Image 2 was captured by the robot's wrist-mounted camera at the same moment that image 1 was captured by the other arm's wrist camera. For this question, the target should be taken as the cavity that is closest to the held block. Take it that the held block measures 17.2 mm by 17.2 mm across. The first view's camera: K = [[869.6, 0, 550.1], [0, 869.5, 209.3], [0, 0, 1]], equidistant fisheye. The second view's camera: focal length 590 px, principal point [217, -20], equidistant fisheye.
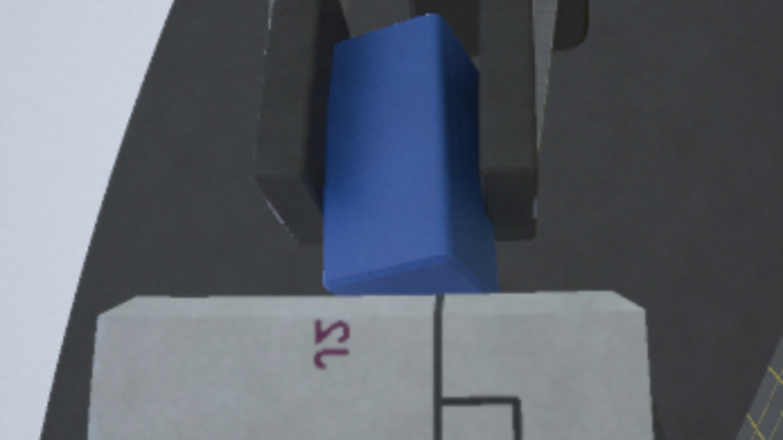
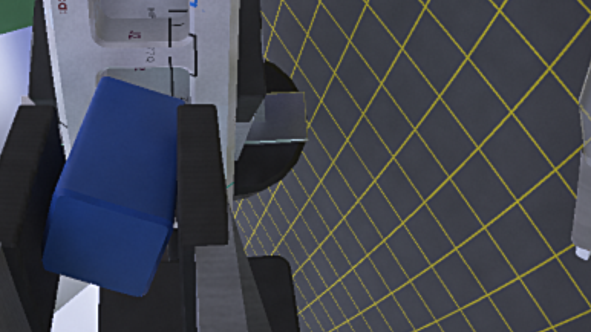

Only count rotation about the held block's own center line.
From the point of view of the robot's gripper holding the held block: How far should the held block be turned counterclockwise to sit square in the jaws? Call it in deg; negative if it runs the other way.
19

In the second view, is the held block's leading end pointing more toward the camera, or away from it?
Away

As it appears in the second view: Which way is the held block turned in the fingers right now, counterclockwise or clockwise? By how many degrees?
Clockwise, 19°
